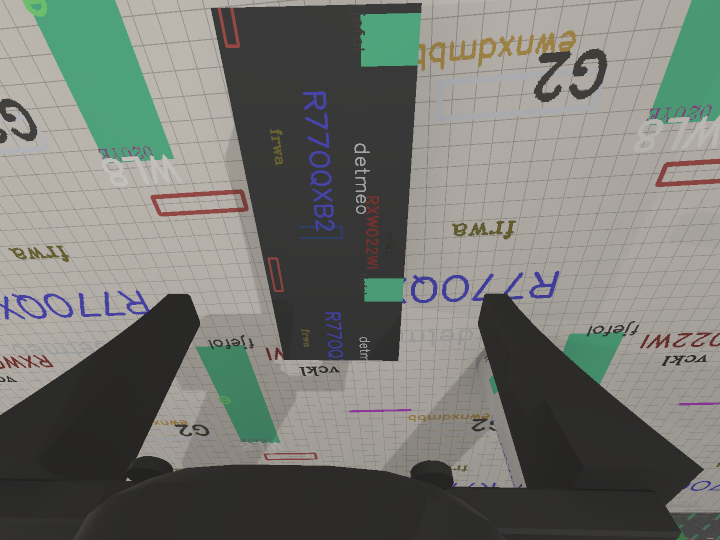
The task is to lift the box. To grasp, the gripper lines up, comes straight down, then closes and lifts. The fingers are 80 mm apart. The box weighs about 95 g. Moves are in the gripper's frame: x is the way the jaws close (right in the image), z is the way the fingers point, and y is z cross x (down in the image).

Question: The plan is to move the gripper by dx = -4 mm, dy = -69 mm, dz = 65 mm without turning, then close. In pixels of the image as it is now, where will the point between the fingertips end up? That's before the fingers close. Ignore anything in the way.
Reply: (328, 12)

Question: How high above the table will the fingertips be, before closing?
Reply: 25 mm

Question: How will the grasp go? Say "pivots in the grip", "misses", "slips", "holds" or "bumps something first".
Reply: holds
